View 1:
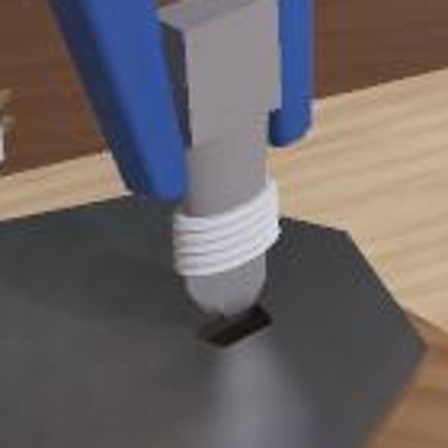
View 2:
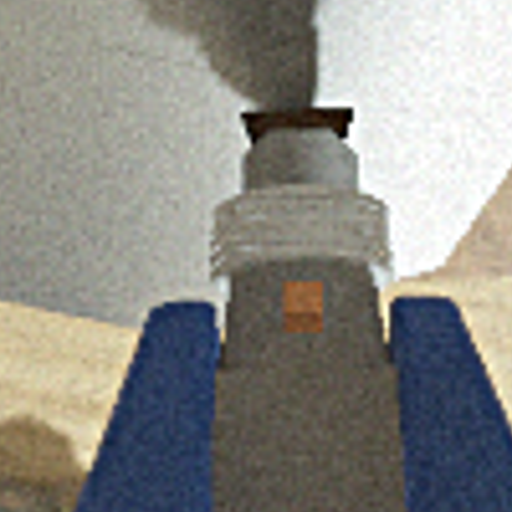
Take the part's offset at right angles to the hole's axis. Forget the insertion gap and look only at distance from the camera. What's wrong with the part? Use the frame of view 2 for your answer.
Too close to the camera.
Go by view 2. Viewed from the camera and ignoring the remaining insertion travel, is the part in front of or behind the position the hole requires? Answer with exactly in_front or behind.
in_front
